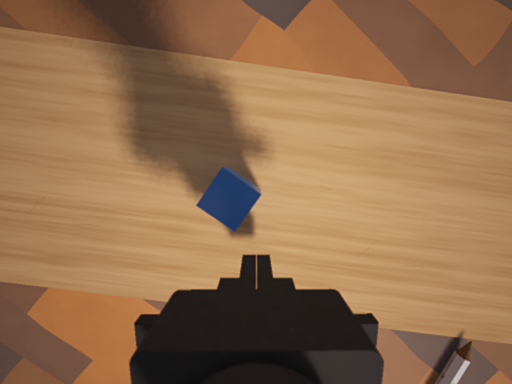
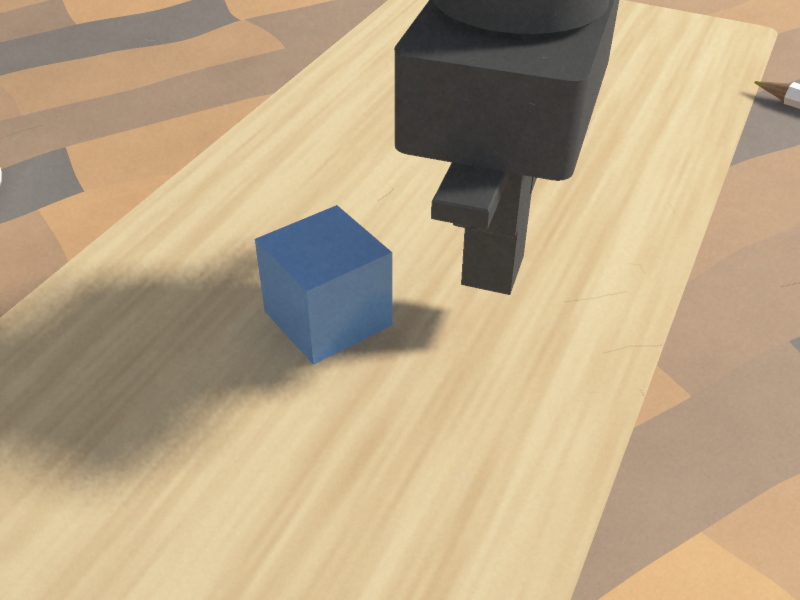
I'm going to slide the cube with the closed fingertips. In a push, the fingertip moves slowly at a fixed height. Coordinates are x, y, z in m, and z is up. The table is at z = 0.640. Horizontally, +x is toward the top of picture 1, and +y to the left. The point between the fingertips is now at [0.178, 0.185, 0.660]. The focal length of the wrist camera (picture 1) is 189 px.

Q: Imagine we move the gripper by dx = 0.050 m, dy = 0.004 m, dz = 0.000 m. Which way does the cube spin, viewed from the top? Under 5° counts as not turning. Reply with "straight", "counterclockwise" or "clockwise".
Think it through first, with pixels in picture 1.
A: The push goes from [256, 264] to [250, 200].
In picture 1, it goes mostly up.
The center of mass is at [231, 196].
The push's line passes right of the center of mass.
Pushing up, right of the center of mass, turns it counterclockwise.
Answer: counterclockwise
